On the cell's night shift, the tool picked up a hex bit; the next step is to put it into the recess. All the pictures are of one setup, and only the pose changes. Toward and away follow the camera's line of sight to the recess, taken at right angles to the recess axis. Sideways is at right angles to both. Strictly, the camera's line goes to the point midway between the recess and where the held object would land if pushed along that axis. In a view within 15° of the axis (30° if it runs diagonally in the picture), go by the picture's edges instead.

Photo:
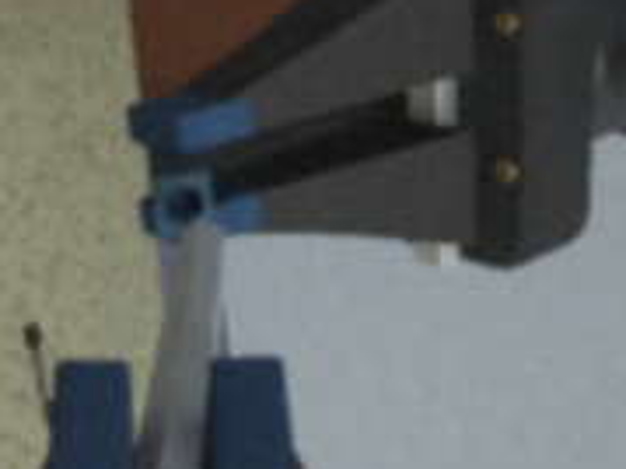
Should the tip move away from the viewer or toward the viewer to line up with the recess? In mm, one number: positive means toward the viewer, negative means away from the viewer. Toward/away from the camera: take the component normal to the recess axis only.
-3.1

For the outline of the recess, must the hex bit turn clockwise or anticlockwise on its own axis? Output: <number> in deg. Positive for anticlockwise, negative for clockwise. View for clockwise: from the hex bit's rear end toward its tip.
0

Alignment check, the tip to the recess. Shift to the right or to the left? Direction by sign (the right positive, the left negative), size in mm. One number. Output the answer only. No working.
-3.0

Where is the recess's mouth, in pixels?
(183, 205)

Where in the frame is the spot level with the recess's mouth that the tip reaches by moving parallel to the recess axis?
(198, 188)

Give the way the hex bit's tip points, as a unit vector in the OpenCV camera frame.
[0.09, -0.41, 0.91]

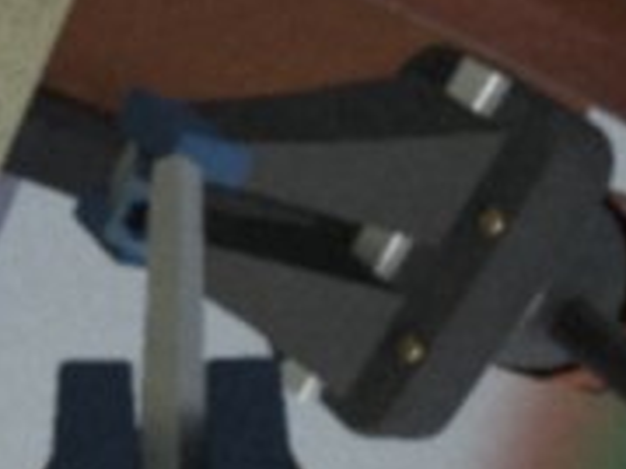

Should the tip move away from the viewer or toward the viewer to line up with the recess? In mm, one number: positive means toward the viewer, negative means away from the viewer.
-10.6

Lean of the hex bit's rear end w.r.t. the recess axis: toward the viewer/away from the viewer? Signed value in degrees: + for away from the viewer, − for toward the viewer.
11

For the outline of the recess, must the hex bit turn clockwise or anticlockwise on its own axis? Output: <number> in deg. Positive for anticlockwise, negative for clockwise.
-16

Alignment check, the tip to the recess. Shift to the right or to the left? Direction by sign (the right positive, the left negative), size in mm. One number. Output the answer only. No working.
-4.8

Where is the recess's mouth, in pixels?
(146, 221)

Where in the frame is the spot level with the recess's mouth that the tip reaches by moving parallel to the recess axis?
(174, 159)

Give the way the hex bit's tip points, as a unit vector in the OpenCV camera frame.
[0.02, -0.57, 0.82]

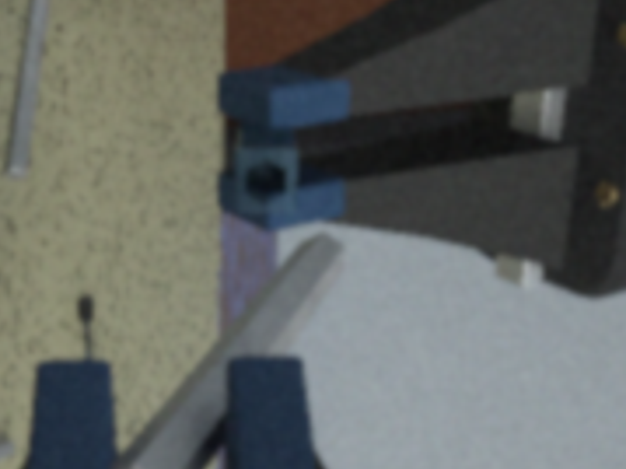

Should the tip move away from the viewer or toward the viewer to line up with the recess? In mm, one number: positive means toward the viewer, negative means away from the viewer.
5.4

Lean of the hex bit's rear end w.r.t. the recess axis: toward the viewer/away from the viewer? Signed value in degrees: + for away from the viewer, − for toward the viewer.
-2

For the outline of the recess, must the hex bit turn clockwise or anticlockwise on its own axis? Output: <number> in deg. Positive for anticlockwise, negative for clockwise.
0

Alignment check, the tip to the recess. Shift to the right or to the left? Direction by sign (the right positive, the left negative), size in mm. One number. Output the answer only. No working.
-9.0

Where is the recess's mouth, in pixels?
(266, 182)

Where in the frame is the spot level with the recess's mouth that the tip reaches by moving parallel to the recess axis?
(318, 208)

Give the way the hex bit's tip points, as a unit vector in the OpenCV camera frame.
[0.37, -0.37, 0.85]

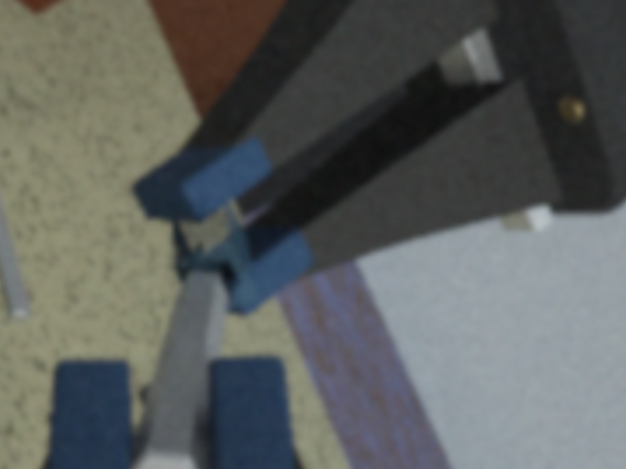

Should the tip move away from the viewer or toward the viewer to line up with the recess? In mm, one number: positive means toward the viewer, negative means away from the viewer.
0.2

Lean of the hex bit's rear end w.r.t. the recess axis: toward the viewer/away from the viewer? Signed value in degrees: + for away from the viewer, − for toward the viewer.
-9

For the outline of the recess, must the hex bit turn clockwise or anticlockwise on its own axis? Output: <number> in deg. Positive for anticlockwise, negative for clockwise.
2

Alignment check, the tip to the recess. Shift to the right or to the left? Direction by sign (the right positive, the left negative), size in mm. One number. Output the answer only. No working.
2.3

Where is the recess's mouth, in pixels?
(215, 281)

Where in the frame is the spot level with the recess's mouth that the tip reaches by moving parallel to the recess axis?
(201, 283)

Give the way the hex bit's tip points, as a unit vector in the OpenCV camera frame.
[0.09, -0.27, 0.96]

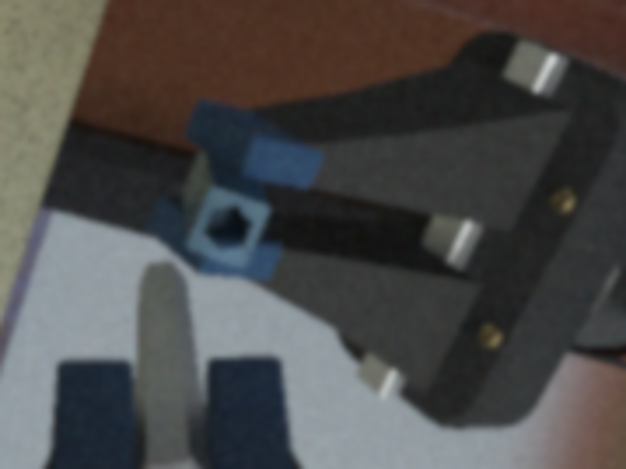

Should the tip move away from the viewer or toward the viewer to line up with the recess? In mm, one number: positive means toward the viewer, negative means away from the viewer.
4.8

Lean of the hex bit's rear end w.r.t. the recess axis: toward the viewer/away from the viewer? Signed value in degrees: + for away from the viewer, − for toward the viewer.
-5

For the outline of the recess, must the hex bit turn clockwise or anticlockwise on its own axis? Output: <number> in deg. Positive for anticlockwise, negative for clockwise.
1

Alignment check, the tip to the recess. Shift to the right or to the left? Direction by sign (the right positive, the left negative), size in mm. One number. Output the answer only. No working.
11.8

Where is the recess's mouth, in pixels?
(228, 228)

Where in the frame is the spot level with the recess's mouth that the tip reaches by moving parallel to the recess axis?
(162, 261)

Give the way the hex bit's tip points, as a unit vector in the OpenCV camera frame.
[-0.01, -0.30, 0.95]

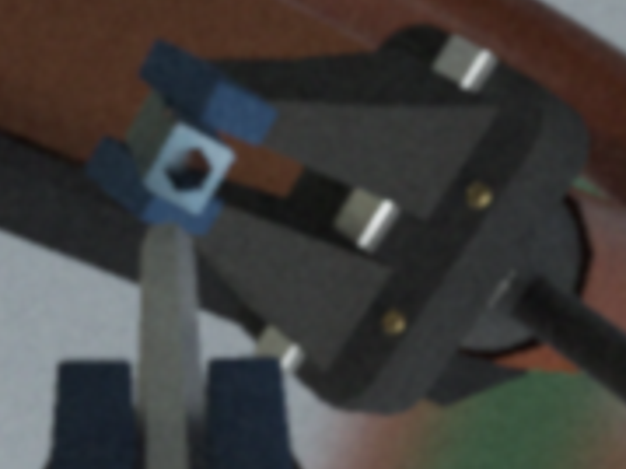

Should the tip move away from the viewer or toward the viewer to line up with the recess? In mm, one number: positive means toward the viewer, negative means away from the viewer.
7.5

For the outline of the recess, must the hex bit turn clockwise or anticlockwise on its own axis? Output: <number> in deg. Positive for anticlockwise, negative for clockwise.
-8

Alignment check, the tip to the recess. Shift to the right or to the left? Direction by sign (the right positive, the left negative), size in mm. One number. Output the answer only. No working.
8.2

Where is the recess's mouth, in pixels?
(188, 170)

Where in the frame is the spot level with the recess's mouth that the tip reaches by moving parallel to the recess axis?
(162, 230)

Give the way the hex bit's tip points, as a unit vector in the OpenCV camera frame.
[0.00, -0.40, 0.91]

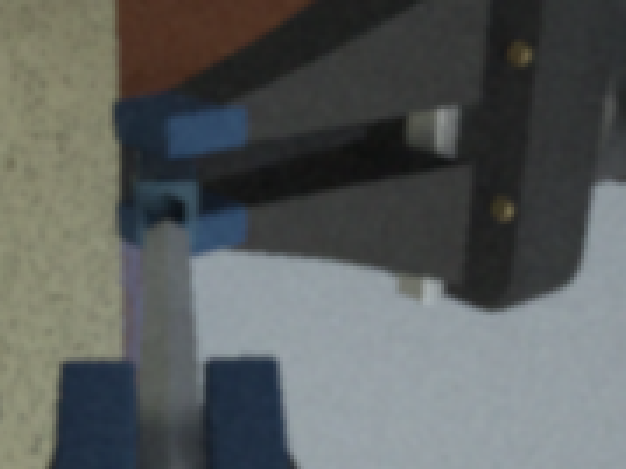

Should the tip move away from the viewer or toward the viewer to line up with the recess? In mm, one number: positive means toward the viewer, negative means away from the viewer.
0.0

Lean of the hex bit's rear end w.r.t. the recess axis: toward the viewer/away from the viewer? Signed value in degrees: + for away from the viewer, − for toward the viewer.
0

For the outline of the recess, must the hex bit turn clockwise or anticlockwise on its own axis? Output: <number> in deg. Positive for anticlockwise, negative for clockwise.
0

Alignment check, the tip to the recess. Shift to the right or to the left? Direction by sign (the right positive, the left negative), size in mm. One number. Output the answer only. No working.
0.0

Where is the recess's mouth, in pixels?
(166, 214)

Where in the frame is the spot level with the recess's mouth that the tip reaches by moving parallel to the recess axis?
(166, 214)

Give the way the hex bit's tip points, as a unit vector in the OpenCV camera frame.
[0.00, -0.40, 0.91]

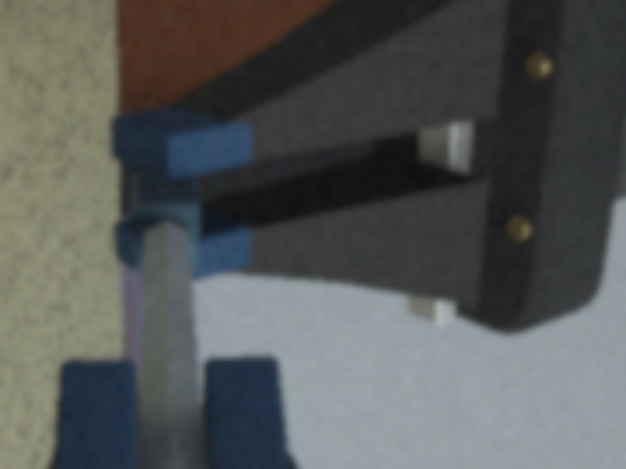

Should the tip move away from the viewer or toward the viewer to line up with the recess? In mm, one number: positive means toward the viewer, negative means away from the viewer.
-0.1

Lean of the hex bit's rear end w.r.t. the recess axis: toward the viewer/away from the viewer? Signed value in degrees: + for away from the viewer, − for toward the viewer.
0

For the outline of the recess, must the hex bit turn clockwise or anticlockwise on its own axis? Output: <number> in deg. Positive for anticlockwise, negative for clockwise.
0

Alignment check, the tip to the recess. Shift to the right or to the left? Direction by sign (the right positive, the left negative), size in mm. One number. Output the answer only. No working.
0.0

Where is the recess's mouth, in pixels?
(166, 239)

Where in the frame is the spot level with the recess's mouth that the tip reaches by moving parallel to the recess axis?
(166, 239)

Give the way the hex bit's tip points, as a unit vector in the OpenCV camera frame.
[0.00, -0.40, 0.91]
